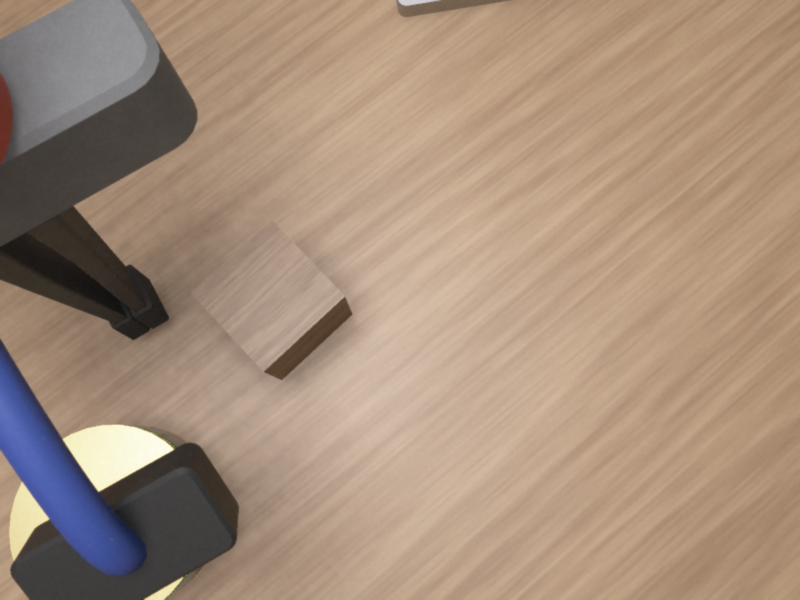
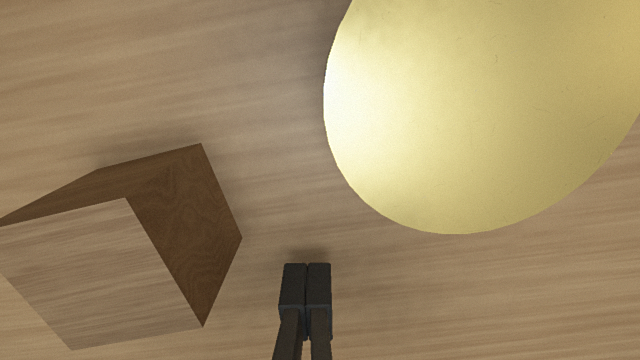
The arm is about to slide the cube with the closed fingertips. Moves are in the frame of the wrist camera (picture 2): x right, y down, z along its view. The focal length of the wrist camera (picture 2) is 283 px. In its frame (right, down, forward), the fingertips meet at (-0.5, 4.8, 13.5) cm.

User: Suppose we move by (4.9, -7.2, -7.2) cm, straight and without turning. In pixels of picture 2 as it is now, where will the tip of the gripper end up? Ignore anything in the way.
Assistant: (517, 71)

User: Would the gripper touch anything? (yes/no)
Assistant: yes

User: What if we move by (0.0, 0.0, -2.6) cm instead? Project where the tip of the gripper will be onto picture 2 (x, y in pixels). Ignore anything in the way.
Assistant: (306, 304)

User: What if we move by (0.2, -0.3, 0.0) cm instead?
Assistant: (313, 274)
